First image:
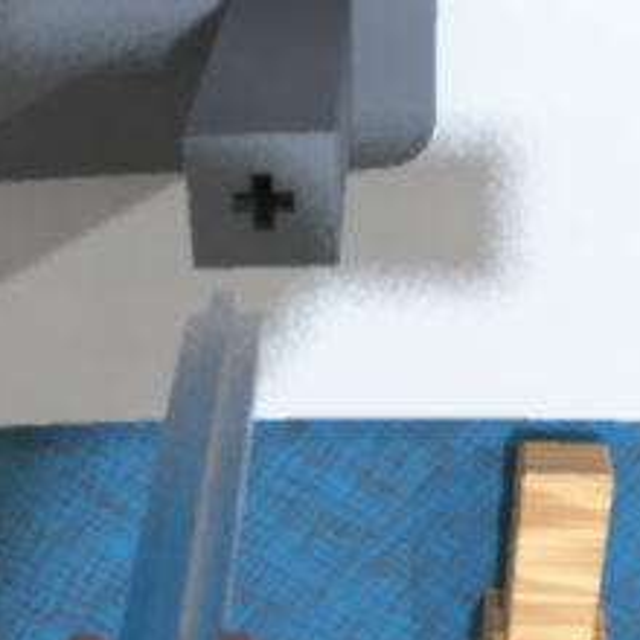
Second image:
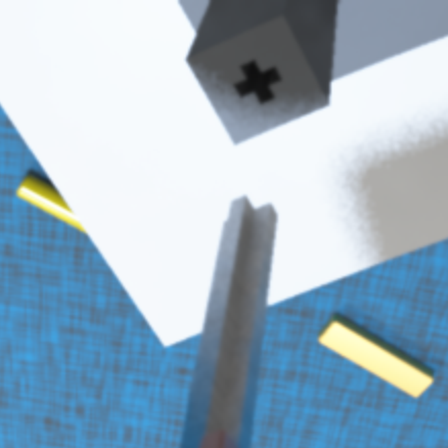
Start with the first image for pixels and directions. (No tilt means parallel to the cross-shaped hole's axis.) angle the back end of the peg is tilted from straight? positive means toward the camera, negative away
+2°
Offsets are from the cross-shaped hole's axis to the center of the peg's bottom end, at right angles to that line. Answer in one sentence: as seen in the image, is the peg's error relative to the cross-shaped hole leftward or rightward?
Its error is leftward.
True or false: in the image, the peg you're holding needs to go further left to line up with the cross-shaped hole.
False
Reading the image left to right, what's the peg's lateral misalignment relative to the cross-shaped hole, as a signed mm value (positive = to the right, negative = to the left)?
-1.3 mm
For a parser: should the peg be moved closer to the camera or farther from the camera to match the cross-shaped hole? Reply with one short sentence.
It should be moved farther from the camera.
